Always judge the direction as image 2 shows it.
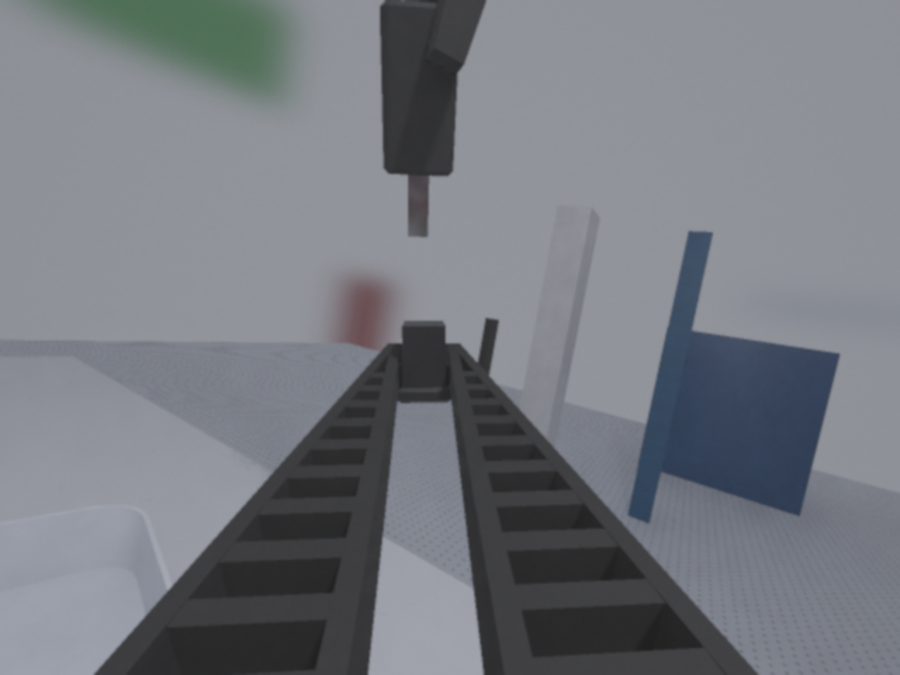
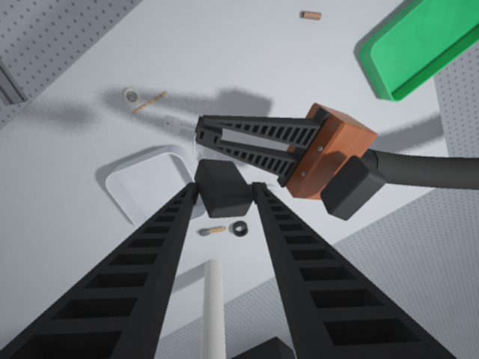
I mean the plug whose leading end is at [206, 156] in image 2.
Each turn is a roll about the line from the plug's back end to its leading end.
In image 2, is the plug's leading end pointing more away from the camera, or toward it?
Away
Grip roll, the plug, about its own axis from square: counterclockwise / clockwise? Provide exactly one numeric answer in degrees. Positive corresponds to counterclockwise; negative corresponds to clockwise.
-19.4
